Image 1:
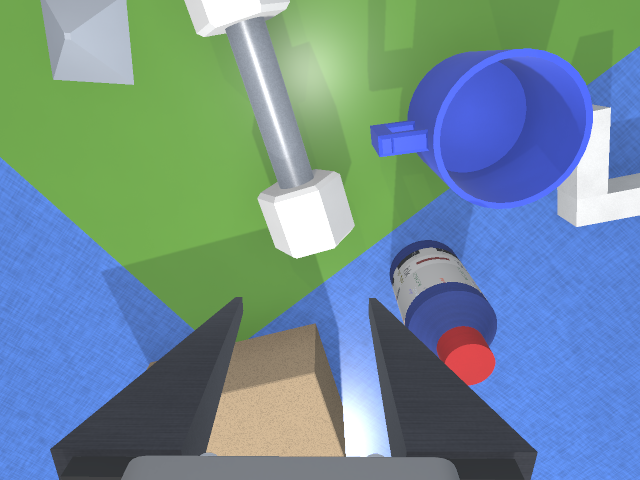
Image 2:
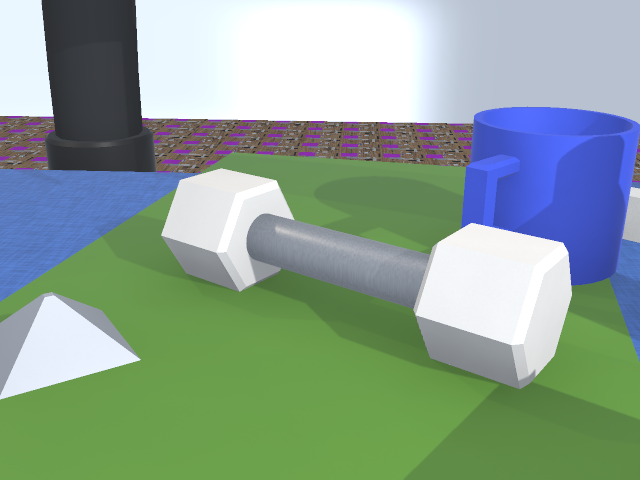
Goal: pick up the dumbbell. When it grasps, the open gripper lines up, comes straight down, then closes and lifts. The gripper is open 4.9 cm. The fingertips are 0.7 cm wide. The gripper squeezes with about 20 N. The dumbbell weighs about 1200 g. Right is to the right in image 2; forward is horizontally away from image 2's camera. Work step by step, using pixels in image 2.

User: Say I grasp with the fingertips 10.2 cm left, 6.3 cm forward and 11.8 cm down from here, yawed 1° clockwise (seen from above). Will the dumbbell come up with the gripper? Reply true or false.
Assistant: Open fingertips: (201, 206) and (290, 189)
Their height above the table: 4.6 cm
Way in: clear.
The fingers overlap it by 0.5 cm from their tips.
They meet a corner or a slope.
That's too steep for friction to hold.
Answer: false
